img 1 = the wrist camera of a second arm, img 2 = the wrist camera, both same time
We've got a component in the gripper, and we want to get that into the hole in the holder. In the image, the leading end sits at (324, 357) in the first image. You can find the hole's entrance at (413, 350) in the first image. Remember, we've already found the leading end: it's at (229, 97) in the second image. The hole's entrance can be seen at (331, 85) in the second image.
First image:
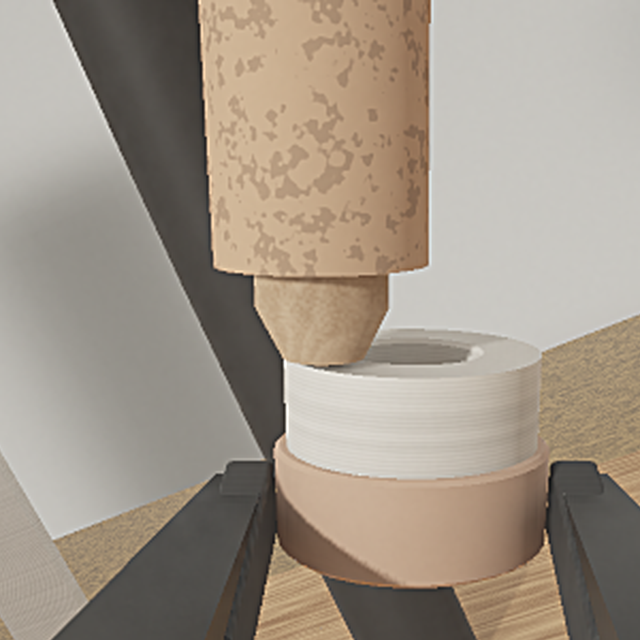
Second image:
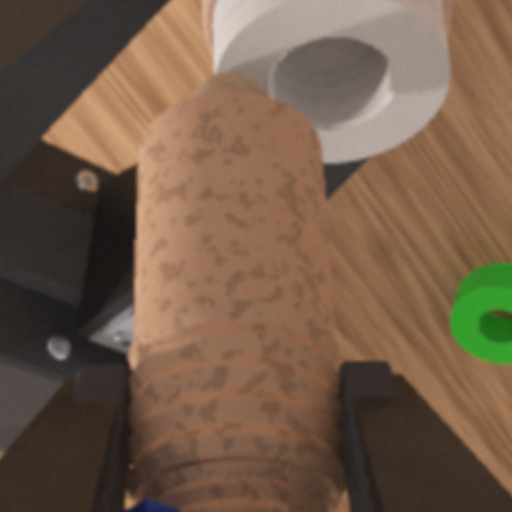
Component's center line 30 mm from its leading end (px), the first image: (317, 69)
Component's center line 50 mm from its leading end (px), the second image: (235, 433)
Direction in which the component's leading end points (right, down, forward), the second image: [-0.02, -0.88, 0.48]
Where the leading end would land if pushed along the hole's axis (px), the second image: (229, 92)
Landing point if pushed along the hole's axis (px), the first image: (324, 365)
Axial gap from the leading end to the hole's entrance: 0.9 mm

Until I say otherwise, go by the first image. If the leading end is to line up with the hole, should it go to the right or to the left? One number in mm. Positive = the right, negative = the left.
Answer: 10.4

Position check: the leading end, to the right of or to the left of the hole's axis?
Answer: Left

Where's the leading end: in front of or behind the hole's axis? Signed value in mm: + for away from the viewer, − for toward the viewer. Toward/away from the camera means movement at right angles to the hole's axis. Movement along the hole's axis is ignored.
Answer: -8.7

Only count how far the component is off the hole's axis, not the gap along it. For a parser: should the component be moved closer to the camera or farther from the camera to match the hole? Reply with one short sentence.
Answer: It should be moved farther from the camera.

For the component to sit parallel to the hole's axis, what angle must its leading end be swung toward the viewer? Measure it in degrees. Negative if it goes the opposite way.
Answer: -0.6
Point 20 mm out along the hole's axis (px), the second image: (340, 207)

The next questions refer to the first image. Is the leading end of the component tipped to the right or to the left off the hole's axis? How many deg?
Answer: Right, 0.4 degrees

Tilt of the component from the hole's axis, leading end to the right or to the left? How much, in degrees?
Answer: Right, 0.4 degrees
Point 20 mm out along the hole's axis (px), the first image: (414, 177)
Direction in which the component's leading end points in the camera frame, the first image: [0.00, 0.95, 0.32]

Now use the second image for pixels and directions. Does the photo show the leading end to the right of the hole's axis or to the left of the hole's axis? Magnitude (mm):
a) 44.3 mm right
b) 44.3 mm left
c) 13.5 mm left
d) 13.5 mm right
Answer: c
